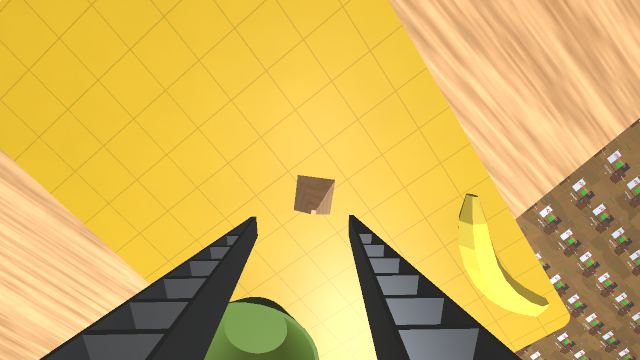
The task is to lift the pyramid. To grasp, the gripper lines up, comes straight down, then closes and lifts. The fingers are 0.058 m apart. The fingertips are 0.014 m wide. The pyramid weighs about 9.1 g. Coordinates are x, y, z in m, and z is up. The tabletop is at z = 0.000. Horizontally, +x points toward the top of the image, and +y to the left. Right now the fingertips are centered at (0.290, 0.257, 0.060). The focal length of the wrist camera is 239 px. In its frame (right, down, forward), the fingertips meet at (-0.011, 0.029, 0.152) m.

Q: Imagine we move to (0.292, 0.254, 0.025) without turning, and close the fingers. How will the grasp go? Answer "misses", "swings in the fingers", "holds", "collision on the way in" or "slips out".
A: holds

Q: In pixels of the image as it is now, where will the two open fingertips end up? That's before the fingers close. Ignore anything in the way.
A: (272, 203) and (347, 202)

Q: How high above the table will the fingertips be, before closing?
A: 0.025 m

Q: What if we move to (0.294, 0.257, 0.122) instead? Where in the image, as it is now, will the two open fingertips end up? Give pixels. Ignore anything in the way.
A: (216, 287) and (369, 285)
